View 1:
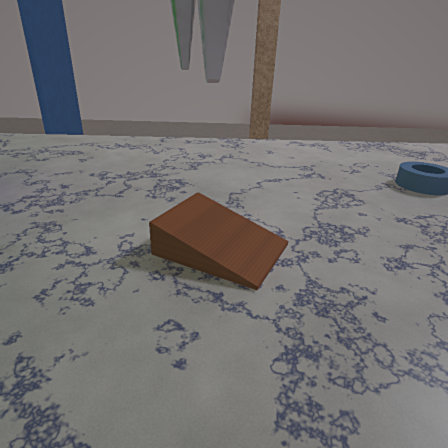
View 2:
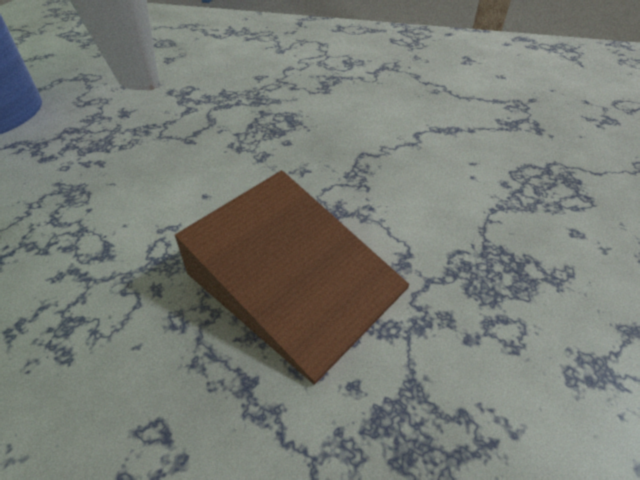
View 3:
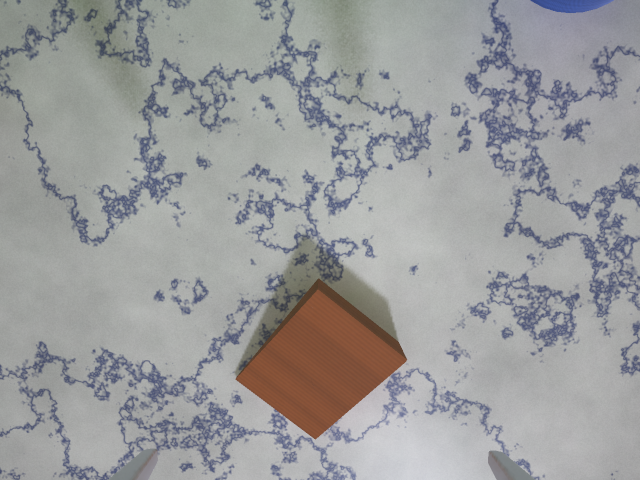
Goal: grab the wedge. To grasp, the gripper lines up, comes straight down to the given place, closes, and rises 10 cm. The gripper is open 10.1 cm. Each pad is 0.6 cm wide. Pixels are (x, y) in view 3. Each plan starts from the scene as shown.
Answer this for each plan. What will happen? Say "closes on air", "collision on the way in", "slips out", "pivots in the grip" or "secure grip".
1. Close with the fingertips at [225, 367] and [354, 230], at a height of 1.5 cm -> closes on air
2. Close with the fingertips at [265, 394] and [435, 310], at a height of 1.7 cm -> slips out
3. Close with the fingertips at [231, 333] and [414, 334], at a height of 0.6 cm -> slips out
